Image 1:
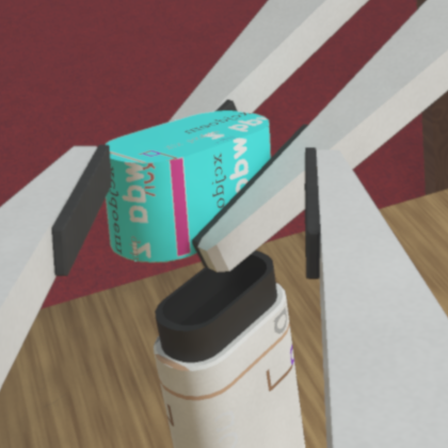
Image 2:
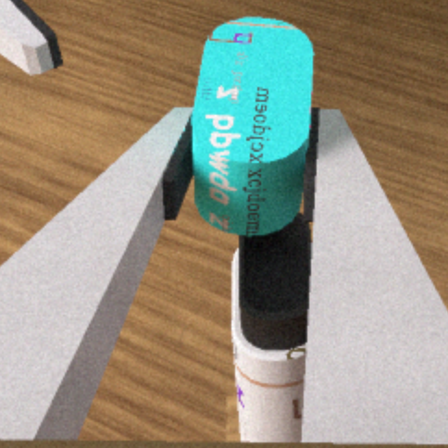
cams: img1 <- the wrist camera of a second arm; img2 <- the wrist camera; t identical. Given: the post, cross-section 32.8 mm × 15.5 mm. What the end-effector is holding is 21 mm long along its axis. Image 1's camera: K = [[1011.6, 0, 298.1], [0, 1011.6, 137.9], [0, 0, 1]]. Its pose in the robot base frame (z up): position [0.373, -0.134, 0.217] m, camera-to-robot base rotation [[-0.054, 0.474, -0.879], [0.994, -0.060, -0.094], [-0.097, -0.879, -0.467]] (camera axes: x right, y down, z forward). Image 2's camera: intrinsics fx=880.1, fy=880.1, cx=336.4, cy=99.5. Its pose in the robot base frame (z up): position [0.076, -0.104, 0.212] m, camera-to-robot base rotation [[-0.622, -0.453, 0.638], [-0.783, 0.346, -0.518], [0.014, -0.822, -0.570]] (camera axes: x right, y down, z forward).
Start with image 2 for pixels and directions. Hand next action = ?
Swing the grasped item's back end 3.5° left and 10.4° farther from the camera, pivoting on its leading end. Roll it 5.1° counterclockwise, as seen from its back end. Shift the grasped item 4 mm right and 7 mm closer to the camera. Then guide it straight on.
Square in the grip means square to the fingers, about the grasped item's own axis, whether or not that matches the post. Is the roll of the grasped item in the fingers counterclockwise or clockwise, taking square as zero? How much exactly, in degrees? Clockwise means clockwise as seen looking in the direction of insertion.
Clockwise, 0.4°
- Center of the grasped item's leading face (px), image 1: (194, 228)
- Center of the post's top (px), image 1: (215, 287)
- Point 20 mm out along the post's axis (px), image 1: (203, 213)
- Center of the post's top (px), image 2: (275, 259)
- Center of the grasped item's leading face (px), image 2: (252, 158)
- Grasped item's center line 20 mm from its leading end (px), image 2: (255, 87)
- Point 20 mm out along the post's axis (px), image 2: (273, 185)
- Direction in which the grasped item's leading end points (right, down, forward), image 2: [-0.09, 0.71, 0.70]
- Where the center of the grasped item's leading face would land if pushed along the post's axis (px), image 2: (256, 237)
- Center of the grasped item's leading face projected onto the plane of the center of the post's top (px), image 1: (208, 309)
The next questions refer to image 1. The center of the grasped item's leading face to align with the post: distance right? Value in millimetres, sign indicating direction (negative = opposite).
2
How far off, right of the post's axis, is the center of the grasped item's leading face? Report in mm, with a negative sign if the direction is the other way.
-2
